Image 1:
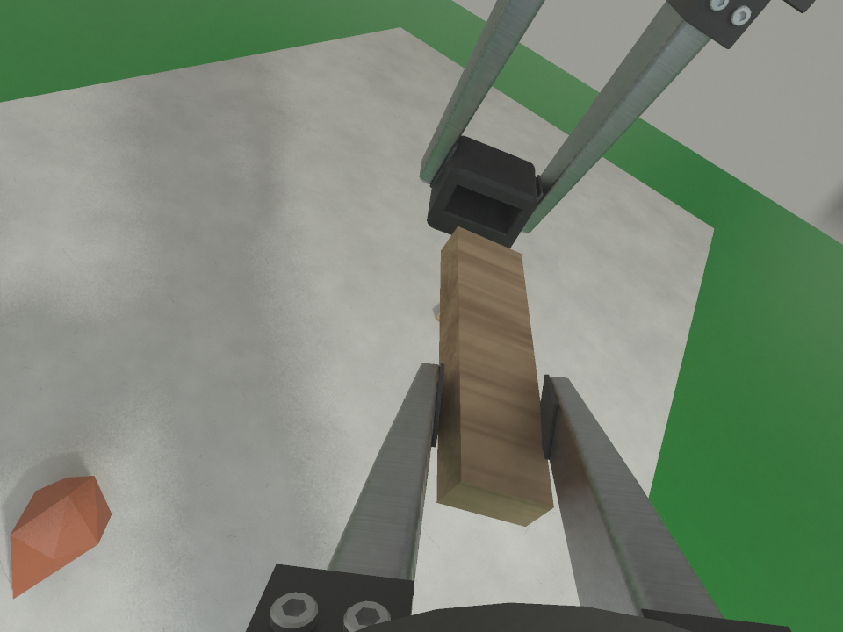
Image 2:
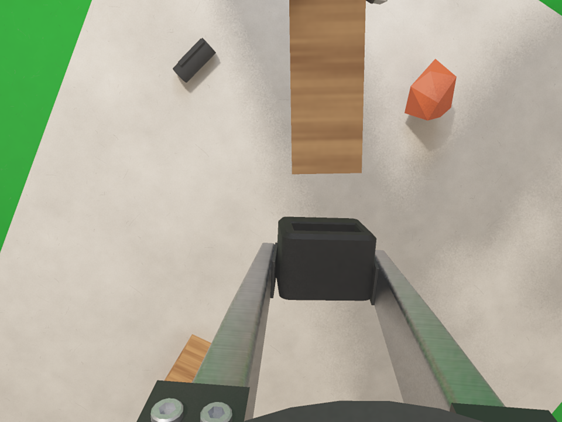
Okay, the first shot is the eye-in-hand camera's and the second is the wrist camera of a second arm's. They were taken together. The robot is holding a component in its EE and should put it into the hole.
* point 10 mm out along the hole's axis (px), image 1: (481,227)
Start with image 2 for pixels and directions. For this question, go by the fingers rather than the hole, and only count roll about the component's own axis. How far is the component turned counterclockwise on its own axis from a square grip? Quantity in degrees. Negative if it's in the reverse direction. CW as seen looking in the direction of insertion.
-25
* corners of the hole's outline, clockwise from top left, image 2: (291,221), (354,223), (363,231), (294,230)
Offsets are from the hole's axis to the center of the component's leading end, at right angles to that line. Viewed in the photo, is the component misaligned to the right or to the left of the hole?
Left
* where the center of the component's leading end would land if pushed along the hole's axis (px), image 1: (482,217)
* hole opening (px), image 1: (482,210)
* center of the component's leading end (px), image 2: (325,171)
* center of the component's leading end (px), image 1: (481,252)
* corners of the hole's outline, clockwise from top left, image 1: (457,185), (521,210), (506,235), (444,211)
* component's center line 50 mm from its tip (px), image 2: (325,22)
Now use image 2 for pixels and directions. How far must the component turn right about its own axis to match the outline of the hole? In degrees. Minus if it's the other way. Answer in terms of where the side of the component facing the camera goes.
6
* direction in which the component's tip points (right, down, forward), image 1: [0.03, -0.72, 0.70]
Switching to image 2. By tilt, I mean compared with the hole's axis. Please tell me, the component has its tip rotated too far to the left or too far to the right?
Too far to the right.
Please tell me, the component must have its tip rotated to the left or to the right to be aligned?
To the left.
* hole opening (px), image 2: (326,226)
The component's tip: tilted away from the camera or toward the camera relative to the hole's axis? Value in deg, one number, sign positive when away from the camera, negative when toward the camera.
1
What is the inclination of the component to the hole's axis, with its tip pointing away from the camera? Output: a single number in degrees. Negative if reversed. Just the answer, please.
1
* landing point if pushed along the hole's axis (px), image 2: (321,224)
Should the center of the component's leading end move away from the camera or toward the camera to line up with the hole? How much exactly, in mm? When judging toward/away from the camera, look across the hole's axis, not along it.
toward, 2 mm
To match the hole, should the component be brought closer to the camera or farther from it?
Closer
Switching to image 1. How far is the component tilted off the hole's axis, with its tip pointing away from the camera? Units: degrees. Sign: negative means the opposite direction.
-1
